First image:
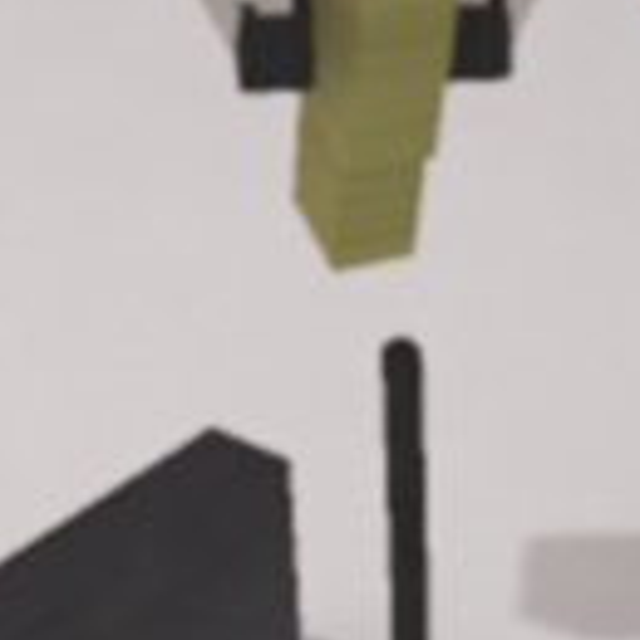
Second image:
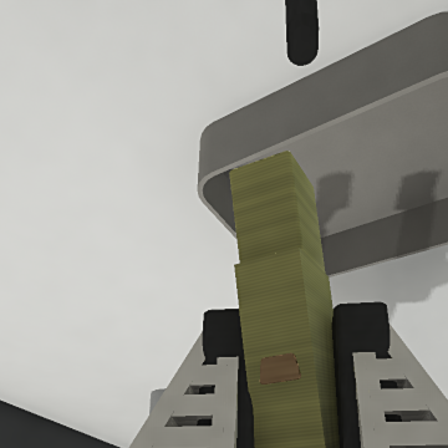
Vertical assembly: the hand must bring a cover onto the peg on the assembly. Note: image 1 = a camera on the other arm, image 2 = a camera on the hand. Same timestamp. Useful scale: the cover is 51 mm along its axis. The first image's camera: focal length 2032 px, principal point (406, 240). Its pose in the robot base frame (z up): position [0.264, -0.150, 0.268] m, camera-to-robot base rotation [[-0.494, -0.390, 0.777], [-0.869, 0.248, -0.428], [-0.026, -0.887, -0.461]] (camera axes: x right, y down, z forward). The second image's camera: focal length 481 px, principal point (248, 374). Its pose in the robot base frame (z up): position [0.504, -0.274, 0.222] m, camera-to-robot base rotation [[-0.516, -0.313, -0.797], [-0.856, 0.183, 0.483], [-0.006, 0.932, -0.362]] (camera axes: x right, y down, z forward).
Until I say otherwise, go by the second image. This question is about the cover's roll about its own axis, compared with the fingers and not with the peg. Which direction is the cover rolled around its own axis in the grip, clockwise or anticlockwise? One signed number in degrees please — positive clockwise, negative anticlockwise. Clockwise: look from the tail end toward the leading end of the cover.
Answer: -18

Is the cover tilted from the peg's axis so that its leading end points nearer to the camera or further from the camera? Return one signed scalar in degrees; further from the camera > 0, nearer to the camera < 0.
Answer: -15

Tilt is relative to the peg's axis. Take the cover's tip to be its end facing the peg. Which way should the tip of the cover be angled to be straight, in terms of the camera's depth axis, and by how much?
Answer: Away from the camera, 15°

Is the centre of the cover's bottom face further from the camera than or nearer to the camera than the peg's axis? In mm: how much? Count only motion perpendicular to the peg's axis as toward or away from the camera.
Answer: further, 7 mm

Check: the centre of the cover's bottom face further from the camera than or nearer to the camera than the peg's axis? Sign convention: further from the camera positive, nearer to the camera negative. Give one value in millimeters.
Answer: 7

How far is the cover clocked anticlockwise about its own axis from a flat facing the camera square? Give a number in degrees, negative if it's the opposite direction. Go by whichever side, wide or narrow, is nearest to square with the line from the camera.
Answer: 17

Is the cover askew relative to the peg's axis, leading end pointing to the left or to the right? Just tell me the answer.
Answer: left

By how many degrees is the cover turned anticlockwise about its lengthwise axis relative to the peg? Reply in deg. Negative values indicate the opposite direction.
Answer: 19

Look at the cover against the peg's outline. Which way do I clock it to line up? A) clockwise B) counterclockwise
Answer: A
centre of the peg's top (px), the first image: (401, 347)
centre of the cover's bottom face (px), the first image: (352, 227)
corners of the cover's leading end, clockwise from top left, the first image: (289, 198), (372, 181), (417, 257), (332, 276)
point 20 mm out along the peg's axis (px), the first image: (397, 202)
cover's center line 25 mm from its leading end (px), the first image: (369, 53)
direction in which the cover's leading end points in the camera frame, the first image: [-0.09, 0.74, 0.67]
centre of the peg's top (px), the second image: (302, 45)
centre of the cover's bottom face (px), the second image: (273, 179)
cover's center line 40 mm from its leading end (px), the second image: (303, 418)
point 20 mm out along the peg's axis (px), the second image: (307, 135)
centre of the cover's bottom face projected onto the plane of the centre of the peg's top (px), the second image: (271, 89)
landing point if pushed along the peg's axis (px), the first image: (359, 382)
